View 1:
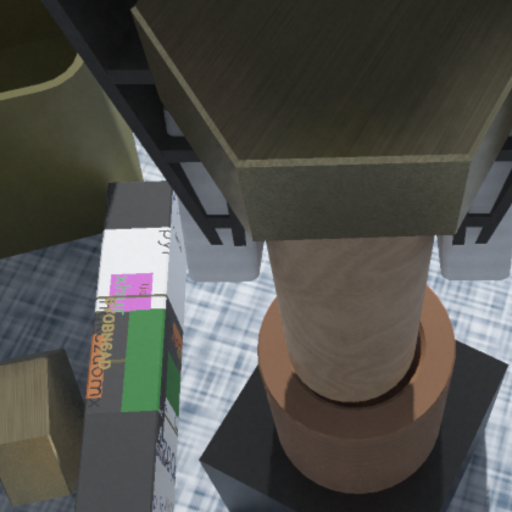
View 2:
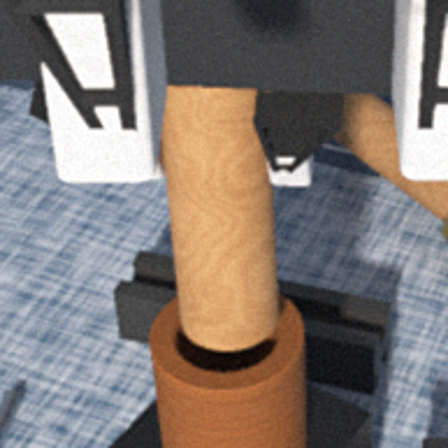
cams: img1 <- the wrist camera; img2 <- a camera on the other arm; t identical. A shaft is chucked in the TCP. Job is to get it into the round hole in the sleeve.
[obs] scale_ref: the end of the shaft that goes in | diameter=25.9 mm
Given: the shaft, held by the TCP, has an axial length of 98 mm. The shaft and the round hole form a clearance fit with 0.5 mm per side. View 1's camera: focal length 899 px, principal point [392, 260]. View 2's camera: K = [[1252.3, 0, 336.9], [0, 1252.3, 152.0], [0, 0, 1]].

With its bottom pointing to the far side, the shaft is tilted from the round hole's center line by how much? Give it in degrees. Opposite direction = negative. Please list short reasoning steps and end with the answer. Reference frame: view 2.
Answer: Bottom at [230, 316]
50 mm back along its center line: [218, 160]
If it were straight, that would be at [219, 166]
The difference has a component of 6.3 px to the far side
At about 2.53 px/mm, that's 6.3 / 2.53 = 2.5 mm
Its upper end leans asin(2.5 / 50) = 3° that way, so its bottom points to the near side
Final answer: -3

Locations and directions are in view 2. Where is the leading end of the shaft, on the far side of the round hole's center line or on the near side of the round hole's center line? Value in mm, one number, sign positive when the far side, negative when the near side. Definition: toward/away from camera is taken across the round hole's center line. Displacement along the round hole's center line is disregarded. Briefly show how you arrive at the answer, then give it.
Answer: View 2: bottom at [230, 316], round hole at [227, 333]
View 1: bottom at [351, 339], round hole at [356, 344]
Let g be the gap along the axis, d the offset away from view 2's camera, and s the offset to the right in view 2
s ≈ 1.2 mm
In view 2 it looks 4.3 mm out along the axis: 0.71 g + 0.71 d = 4.3
In view 1 it looks 0.9 mm out along the axis: 0.39 g - 0.91 d - 0.16 s = 0.9
Solving: g = 5.1 mm, d = 1.0 mm
Final answer: 1.0

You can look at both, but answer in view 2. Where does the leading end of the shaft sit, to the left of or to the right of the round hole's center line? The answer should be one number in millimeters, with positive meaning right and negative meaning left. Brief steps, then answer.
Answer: Bottom at [230, 316], round hole at [227, 333]
Gap along the axis ≈ 5.1 mm
Pushed straight in, it lands at [231, 330]
Its miss has a component of 4.5 px right
Scale that way ≈ 3.78 px/mm
Offset = 4.5 / 3.78 = 1.2 mm
Final answer: 1.2

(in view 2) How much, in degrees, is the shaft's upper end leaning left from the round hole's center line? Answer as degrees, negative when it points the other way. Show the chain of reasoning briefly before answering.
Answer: Bottom at [230, 316]
50 mm back along its center line: [218, 160]
If it were straight, that would be at [219, 166]
The difference has a component of 0.5 px left
At about 4.18 px/mm, that's 0.5 / 4.18 = 0.1 mm
Its upper end leans asin(0.1 / 50) = 0° that way
Final answer: 0
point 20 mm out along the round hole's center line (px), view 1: [355, 302]
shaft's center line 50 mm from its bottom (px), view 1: [350, 223]
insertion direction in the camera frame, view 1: [-0.02, 0.47, 0.88]
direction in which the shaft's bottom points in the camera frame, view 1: [-0.04, 0.43, 0.90]
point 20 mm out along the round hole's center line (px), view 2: [222, 277]
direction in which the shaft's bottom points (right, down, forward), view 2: [0.01, 0.83, 0.56]
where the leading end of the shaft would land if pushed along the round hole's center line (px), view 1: [351, 349]

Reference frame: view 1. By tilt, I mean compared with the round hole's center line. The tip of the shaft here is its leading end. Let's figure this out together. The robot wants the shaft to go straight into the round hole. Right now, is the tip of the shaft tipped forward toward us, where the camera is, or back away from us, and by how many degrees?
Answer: Back away from us, 3 degrees.

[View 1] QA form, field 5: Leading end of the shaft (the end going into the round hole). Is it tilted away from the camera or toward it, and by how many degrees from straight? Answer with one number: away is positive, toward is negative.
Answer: 3°
